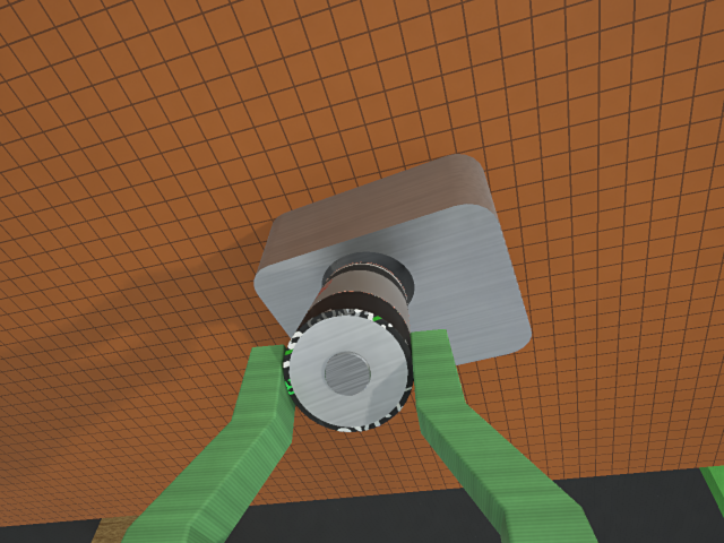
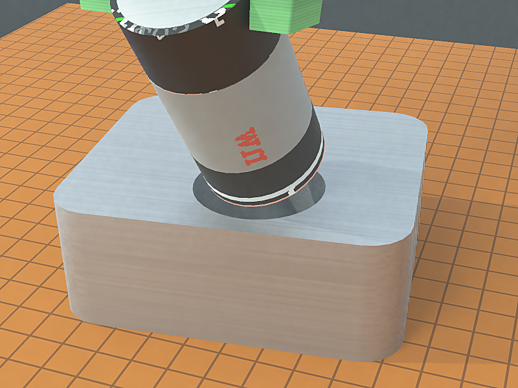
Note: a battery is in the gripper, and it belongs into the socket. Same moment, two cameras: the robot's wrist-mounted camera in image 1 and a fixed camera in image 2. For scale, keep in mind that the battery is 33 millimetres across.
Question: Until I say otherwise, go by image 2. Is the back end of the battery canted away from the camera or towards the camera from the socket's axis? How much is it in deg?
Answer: 24 degrees towards
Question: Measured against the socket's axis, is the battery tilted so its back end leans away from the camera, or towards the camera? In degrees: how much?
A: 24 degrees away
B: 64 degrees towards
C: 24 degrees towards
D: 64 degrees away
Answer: C
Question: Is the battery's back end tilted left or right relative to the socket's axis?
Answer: Left
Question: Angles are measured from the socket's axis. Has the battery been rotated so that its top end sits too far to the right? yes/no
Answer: no
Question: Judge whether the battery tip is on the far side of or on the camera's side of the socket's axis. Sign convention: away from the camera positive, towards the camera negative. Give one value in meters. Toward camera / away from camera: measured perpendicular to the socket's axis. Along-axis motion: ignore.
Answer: -0.0007
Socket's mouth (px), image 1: [367, 288]
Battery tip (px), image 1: [362, 305]
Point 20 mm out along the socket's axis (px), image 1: [365, 326]
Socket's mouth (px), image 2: [259, 185]
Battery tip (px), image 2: [263, 155]
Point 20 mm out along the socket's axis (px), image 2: [258, 117]
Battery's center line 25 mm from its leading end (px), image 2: [235, 92]
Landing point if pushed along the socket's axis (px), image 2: [264, 186]
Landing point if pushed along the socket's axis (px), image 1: [364, 288]
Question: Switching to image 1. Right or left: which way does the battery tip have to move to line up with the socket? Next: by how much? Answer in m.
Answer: 0.0015 m right
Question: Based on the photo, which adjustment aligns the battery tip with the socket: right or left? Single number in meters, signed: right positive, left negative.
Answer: +0.0015
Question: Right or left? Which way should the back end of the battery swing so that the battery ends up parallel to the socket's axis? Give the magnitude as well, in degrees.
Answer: 2 degrees right
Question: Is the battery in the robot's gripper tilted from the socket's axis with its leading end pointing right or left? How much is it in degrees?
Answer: 2 degrees right
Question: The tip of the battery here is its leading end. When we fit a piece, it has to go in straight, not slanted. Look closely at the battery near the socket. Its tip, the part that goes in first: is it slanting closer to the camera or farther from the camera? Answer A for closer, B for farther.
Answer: B
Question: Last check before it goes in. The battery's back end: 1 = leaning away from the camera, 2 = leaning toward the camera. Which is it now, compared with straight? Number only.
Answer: 2
